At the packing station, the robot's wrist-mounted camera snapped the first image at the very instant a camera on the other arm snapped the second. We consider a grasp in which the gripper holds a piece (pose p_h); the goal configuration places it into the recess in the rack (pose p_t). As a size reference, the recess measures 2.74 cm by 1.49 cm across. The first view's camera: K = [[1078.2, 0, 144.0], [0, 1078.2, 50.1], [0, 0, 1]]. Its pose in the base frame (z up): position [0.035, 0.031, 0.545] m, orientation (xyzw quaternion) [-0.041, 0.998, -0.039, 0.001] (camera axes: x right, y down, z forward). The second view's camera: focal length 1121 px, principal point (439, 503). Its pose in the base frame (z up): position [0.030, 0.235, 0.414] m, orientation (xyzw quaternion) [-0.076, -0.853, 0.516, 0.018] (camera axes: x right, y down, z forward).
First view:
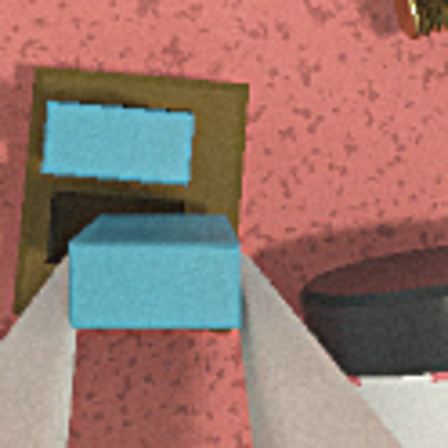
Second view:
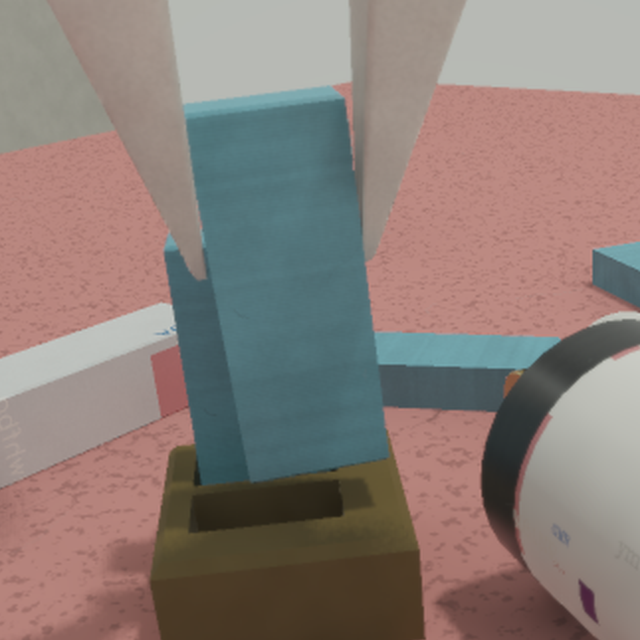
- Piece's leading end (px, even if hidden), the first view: (163, 244)
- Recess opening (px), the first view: (115, 232)
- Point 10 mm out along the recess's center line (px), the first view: (114, 236)
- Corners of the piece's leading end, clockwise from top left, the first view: (105, 217), (222, 217), (222, 272), (105, 271)
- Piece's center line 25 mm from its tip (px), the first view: (160, 258)
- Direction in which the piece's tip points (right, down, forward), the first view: [0.04, 0.08, 1.00]
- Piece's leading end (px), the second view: (316, 458)
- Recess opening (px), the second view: (266, 505)
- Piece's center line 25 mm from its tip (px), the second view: (295, 325)
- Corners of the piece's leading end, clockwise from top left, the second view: (249, 458), (374, 435), (385, 459), (254, 483)
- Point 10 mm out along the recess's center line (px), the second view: (259, 455)
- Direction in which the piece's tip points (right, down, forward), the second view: [0.09, 0.88, 0.47]
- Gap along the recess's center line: 8.6 mm
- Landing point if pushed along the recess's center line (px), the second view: (321, 501)
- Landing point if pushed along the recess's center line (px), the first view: (162, 240)
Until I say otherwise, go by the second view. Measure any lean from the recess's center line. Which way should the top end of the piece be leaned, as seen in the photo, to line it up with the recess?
Right
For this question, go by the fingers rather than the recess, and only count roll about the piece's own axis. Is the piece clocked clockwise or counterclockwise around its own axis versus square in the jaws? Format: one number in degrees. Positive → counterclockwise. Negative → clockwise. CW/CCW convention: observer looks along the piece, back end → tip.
0
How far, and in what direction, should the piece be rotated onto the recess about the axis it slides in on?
5 degrees clockwise
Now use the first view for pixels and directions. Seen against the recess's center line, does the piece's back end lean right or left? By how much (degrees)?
2° left
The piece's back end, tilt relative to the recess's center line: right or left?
Left
